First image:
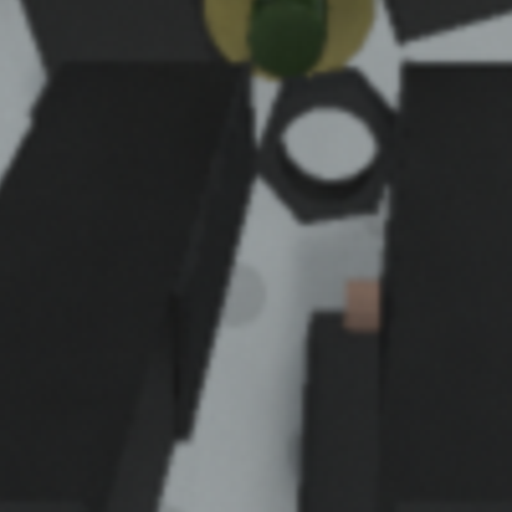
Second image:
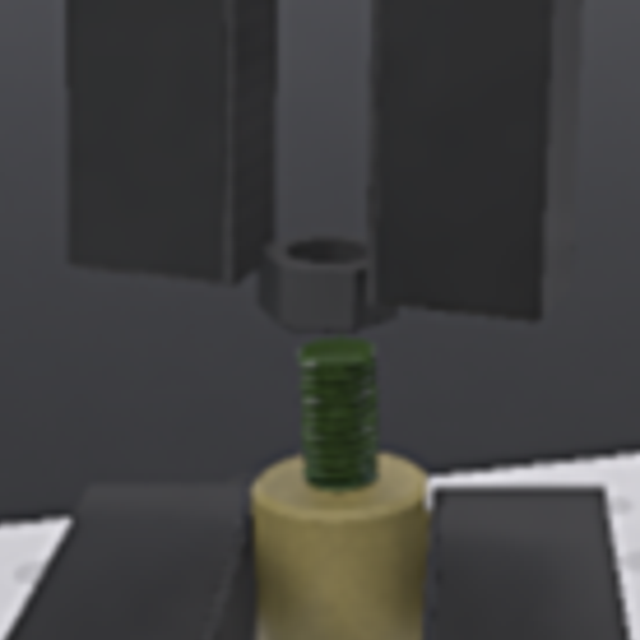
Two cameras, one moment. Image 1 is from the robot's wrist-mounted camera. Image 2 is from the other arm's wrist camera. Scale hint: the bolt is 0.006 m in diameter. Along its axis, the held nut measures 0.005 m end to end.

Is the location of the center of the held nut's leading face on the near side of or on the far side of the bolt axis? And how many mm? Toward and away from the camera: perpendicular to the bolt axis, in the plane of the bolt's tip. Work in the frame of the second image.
Far side, 7.5 mm
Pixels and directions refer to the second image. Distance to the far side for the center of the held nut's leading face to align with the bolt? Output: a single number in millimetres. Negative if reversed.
-7.5
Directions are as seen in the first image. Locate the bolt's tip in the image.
(286,41)
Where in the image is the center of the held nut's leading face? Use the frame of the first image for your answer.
(331,133)
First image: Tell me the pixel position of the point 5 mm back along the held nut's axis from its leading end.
(327,155)
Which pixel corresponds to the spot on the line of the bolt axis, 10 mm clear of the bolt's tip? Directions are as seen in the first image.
(282,83)
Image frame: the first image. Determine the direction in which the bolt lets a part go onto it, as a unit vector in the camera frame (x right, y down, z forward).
[-0.02, -0.15, 0.99]
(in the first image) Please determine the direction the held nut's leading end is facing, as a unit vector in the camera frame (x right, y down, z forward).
[0.02, -0.15, 0.99]
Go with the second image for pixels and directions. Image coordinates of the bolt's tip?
(337,348)
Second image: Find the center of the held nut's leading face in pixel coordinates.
(328,314)
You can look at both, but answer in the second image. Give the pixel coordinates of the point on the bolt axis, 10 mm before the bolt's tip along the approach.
(334,219)
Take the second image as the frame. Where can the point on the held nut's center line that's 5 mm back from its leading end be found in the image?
(329,252)
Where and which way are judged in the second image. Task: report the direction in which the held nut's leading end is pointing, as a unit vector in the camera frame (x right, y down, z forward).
[-0.03, 0.97, 0.23]
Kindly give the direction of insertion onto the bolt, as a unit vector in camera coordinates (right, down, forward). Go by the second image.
[0.01, 0.98, 0.22]
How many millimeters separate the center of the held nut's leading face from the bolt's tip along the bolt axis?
0.4 mm
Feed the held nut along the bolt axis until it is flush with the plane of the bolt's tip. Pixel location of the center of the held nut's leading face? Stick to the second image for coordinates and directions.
(328,318)
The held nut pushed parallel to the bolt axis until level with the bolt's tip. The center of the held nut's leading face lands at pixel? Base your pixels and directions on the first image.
(331,131)
